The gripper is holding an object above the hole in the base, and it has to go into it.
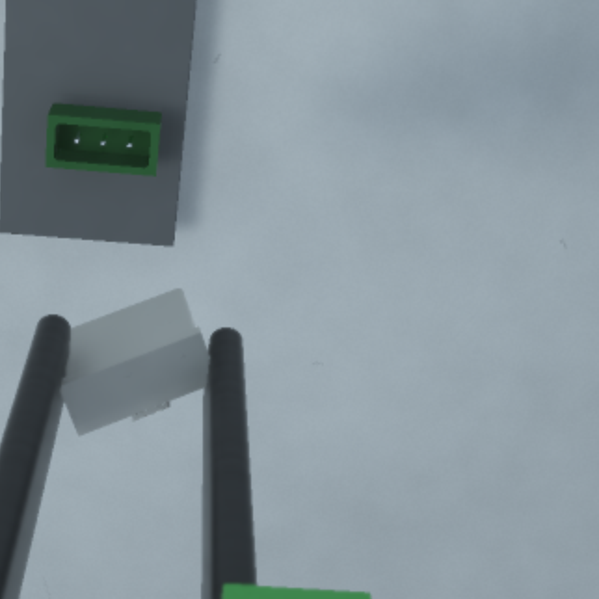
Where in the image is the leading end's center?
[130, 329]
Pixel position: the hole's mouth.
[102, 145]
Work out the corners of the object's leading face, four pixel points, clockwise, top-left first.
[62, 330], [181, 285], [196, 328], [79, 373]
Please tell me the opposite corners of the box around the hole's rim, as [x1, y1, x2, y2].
[53, 123, 151, 168]
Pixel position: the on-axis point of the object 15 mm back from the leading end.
[138, 375]
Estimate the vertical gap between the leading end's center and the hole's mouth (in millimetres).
61.5 mm
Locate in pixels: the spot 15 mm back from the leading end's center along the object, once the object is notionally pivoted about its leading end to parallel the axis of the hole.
[122, 384]
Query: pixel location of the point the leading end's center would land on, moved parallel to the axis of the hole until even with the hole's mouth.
[151, 180]
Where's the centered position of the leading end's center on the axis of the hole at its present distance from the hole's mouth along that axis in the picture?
[63, 285]
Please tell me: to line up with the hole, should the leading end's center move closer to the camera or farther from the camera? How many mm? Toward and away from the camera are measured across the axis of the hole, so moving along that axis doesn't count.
closer, 6.0 mm
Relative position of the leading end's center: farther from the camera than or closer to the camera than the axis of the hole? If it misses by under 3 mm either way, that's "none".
farther
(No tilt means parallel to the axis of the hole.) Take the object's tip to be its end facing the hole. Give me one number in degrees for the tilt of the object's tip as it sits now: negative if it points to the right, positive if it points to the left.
+8°
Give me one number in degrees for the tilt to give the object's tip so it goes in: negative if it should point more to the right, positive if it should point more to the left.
-8°
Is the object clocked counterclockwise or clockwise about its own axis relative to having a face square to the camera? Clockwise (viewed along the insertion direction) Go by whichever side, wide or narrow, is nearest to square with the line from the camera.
counterclockwise
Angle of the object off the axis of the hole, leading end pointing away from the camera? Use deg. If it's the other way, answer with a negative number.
7
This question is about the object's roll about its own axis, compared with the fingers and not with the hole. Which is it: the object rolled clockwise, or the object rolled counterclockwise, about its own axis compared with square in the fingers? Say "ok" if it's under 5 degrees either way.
counterclockwise
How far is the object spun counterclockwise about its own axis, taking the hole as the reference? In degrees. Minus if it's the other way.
23
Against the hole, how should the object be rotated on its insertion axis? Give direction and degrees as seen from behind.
Clockwise 23°
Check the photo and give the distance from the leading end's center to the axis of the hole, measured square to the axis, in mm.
13.8 mm
